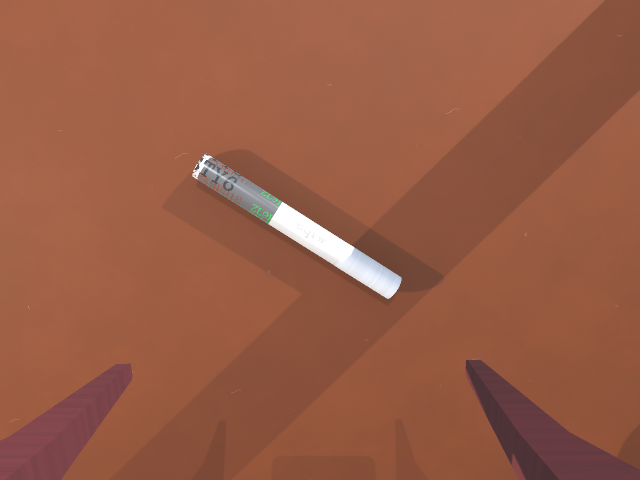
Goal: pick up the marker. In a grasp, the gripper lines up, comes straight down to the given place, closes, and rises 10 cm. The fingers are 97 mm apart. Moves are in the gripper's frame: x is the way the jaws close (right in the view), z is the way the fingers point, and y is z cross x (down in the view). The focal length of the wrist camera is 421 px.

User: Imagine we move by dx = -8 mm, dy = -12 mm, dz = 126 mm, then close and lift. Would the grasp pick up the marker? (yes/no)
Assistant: no

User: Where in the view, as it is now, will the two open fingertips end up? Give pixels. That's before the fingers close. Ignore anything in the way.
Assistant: (214, 233) and (382, 230)

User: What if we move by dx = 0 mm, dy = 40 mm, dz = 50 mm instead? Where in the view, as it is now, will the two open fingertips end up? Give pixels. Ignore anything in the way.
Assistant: (196, 390) and (422, 388)

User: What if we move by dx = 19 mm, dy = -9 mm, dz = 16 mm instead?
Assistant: (208, 316) and (511, 312)

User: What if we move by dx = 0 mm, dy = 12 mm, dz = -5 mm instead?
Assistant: (128, 416) and (468, 413)
